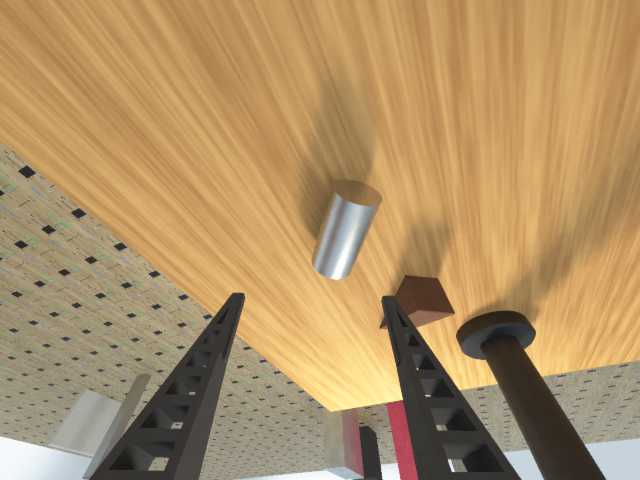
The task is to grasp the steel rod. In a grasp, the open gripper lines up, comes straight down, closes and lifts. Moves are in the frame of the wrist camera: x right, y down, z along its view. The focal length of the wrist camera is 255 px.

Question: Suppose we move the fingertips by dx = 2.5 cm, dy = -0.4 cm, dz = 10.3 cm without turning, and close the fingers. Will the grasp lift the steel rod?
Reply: No.
